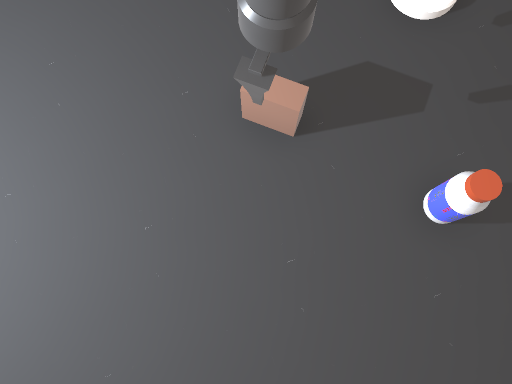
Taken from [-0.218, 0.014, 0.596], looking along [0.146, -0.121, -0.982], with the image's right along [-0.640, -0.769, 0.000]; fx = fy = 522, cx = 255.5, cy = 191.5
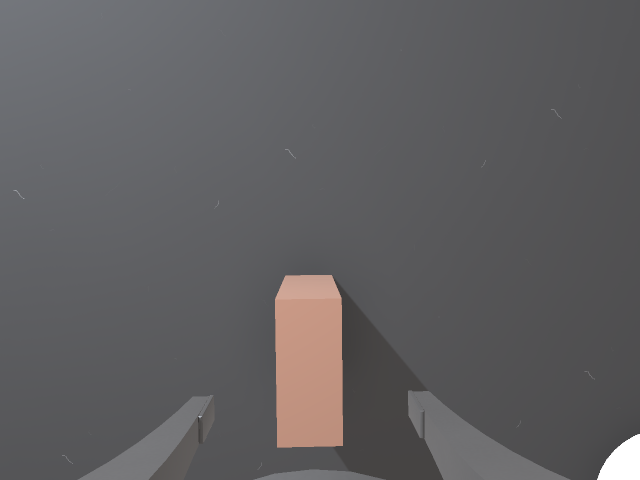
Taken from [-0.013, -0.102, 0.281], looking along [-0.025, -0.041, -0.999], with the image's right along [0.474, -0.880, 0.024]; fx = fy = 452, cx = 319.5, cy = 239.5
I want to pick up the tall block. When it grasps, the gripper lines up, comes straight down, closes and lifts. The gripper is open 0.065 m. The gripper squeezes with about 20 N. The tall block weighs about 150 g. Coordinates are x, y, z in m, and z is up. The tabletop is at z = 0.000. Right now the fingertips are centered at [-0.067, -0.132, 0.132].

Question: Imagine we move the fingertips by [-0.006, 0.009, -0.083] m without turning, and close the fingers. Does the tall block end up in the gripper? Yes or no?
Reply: Yes
